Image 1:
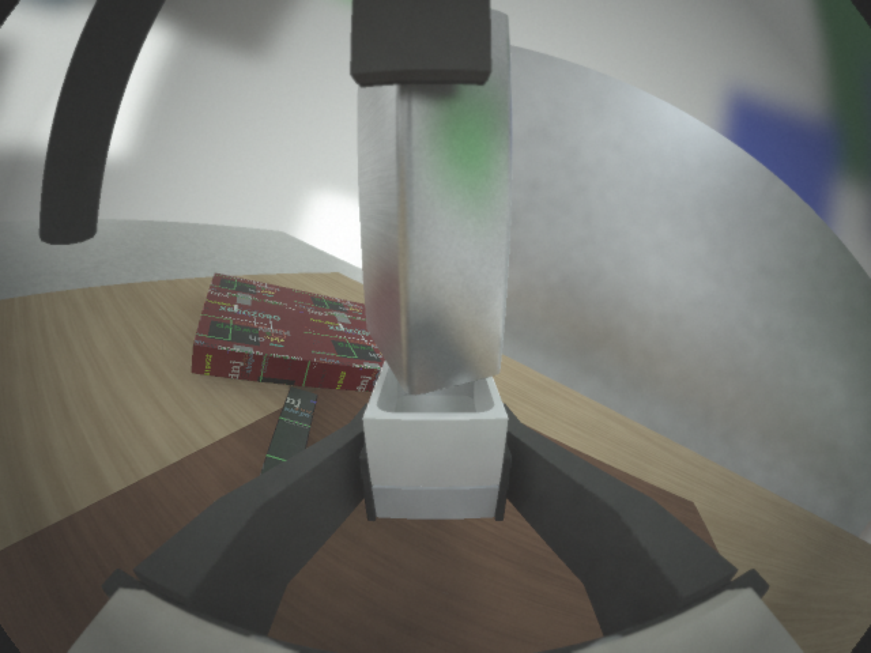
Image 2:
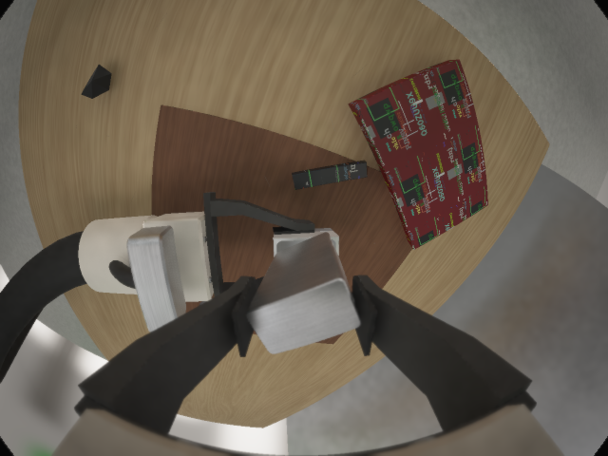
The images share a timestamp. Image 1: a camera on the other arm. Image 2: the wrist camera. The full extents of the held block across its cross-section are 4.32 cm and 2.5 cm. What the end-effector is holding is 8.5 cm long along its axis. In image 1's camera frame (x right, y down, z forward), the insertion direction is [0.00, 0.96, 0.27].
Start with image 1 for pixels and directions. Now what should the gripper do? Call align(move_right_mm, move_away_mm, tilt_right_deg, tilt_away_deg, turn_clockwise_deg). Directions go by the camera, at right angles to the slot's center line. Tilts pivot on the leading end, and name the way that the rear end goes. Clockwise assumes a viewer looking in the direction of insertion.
align(3.1, 0.1, 0, 7, 23)
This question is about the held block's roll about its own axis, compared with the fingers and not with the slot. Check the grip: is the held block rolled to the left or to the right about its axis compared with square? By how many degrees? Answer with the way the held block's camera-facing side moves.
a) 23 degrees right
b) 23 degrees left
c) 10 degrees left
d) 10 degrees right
a
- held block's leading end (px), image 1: (424, 348)
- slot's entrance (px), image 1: (435, 371)
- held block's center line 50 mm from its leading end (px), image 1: (422, 163)
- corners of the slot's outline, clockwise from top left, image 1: (396, 345), (474, 345), (497, 412), (373, 412)
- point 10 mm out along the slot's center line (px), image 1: (435, 339)
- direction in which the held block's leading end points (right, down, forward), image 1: [0.00, 0.92, 0.39]
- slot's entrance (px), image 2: (306, 257)
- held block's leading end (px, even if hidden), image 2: (307, 256)
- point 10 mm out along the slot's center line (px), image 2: (308, 261)
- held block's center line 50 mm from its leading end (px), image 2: (305, 285)
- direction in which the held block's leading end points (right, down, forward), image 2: [0.03, -0.19, 0.98]
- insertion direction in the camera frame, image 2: [-0.09, -0.19, 0.98]
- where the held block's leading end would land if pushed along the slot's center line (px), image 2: (306, 254)
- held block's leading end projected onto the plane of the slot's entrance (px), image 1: (424, 372)
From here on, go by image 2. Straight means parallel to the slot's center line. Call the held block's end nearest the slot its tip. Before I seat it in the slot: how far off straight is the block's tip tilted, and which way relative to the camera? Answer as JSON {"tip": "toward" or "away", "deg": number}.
{"tip": "away", "deg": 2}
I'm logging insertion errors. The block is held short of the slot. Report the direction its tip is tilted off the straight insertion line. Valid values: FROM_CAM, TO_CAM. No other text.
FROM_CAM
